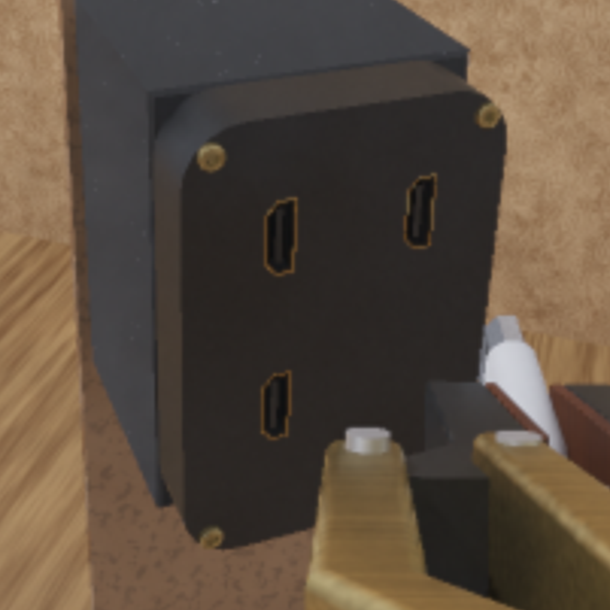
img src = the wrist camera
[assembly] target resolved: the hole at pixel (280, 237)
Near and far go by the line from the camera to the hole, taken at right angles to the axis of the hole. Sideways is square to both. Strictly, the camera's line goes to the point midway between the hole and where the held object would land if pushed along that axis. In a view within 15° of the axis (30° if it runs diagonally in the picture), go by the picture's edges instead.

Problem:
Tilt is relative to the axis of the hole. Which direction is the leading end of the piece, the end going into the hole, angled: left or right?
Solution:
right
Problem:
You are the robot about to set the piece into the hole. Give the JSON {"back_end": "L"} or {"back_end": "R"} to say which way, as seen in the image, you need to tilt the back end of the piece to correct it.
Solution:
{"back_end": "R"}
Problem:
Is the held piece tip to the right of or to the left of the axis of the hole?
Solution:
Right
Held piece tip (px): (495, 352)
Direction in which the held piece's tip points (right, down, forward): [0.02, -0.44, 0.90]
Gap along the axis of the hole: 44.3 mm
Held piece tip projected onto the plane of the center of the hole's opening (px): (368, 220)
